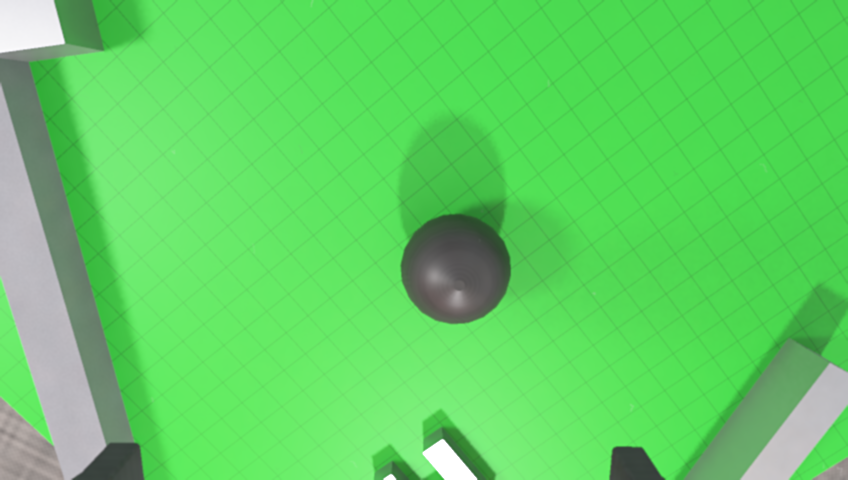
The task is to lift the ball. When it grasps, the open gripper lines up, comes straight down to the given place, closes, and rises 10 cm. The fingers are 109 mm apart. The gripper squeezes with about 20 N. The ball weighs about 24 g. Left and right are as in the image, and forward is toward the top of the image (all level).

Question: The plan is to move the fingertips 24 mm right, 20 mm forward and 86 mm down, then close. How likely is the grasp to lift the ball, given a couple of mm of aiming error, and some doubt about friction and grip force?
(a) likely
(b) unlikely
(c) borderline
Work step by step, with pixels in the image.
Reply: Open fingertips: (312, 274) and (600, 276)
Their height above the table: 26 mm
Way in: clear.
The fingers overlap it by 17 mm from their tips.
Width at the pads: 40 mm
Once gripped, the pads press on it about 10° from head-on.
Weight: about 24 g
Center of mass: (455, 268), 1 mm horizontally from the middle of where it's gripped
The pads can hold that.
Answer: a
